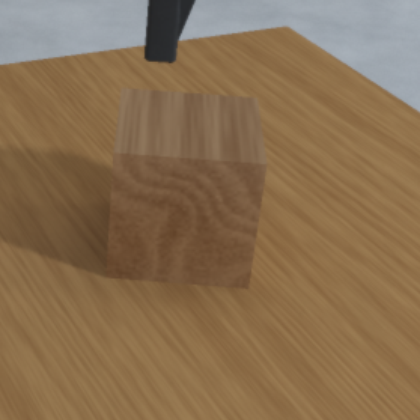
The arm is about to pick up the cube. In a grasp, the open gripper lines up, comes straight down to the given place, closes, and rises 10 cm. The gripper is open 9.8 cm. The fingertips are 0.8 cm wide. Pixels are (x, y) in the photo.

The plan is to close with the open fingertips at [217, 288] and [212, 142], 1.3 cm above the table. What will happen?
It's held firmly, and lifts cleanly.
